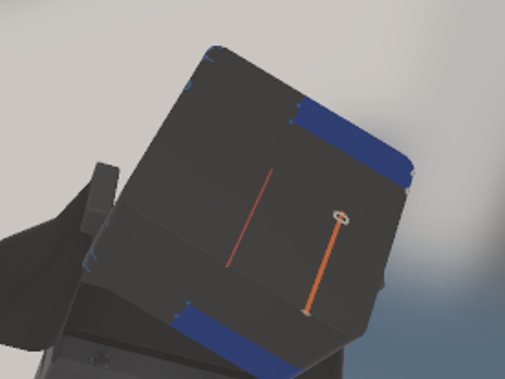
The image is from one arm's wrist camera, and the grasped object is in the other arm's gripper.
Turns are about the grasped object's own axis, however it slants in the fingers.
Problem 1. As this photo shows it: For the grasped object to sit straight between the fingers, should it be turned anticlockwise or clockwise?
anticlockwise

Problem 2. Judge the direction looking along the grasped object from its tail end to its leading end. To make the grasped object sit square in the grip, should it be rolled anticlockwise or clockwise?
clockwise

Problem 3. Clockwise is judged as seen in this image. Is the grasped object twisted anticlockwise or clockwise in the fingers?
clockwise

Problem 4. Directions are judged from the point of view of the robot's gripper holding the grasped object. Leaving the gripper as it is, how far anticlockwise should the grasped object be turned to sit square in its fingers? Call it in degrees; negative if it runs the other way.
-16
